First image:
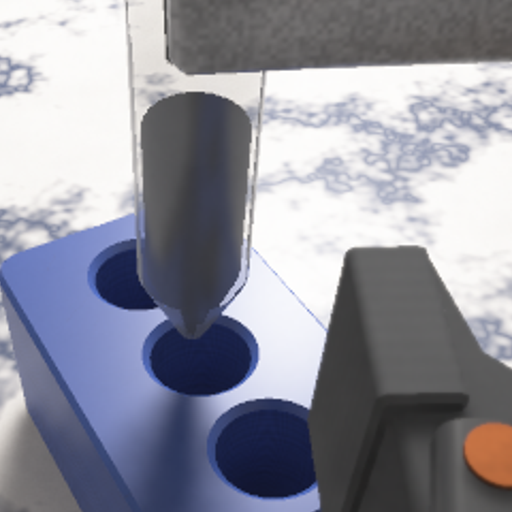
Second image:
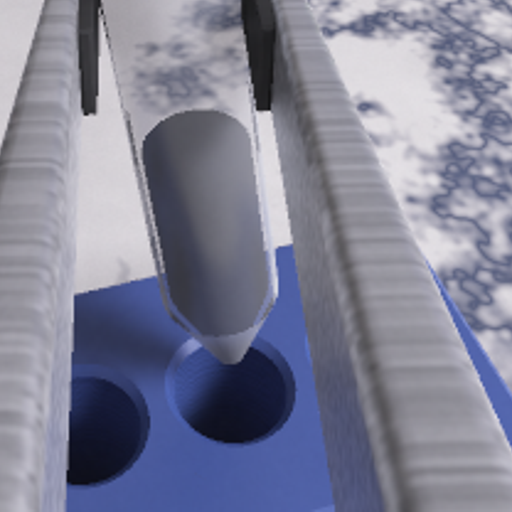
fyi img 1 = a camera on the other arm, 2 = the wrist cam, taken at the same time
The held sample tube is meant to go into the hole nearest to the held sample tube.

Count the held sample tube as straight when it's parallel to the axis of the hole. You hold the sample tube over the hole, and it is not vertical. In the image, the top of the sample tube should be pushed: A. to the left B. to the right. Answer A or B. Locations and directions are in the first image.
A
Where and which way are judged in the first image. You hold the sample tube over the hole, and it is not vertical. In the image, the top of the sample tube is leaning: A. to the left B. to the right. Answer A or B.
B
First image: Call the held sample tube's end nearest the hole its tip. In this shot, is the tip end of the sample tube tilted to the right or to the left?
It's tilted to the left.
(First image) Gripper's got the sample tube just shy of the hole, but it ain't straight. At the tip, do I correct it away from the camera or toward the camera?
Toward
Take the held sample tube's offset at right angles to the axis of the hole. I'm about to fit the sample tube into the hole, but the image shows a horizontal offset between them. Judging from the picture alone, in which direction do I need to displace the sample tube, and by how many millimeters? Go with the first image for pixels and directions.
Right, 1.5 mm.
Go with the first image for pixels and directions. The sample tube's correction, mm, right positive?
1.5 mm
